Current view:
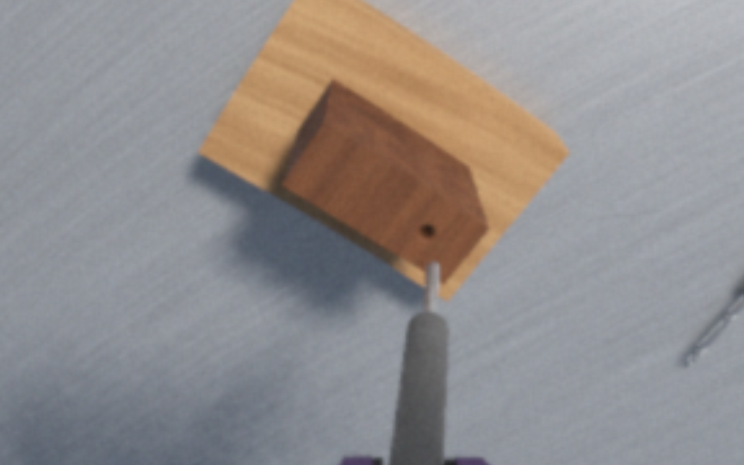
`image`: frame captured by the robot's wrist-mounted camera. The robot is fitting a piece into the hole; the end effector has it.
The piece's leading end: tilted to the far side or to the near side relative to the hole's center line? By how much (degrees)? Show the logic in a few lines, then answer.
Leading end at (433, 261)
50 mm back along its center line: (425, 355)
If it were straight, that would be at (448, 369)
The difference has a component of 15.7 px to the near side
At about 4.61 px/mm, that's 15.7 / 4.61 = 3.4 mm
Its back end leans asin(3.4 / 50) = 4° that way, so its leading end points to the far side
Answer: far side, 4 degrees
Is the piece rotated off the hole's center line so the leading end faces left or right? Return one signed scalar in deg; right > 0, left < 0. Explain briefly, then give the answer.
Leading end at (433, 261)
50 mm back along its center line: (425, 355)
If it were straight, that would be at (448, 369)
The difference has a component of 20.8 px left
At about 5.36 px/mm, that's 20.8 / 5.36 = 3.9 mm
Its back end leans asin(3.9 / 50) = 4° that way, so its leading end points right
Answer: +4
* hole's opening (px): (426, 233)
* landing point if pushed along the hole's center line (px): (429, 235)
